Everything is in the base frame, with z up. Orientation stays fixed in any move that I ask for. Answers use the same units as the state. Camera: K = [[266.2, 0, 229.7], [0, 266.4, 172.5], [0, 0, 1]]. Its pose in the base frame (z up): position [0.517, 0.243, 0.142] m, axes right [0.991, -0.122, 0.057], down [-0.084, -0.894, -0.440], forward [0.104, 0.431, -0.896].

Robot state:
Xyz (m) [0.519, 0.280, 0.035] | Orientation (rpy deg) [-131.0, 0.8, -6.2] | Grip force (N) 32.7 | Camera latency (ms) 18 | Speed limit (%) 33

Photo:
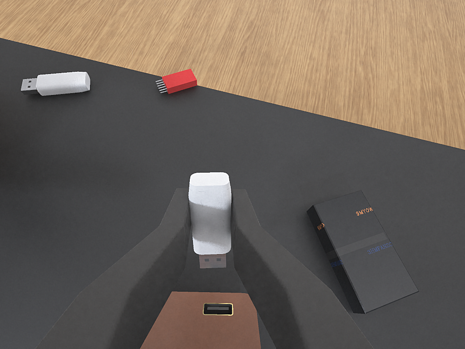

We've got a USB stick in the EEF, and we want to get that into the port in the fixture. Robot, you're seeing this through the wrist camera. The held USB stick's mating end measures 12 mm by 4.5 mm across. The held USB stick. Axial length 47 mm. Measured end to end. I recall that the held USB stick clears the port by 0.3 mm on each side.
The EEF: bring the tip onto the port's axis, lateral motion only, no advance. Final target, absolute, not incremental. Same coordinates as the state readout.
[0.521, 0.270, 0.042]
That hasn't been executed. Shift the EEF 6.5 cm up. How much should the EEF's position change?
[0.000, 0.000, 0.065]
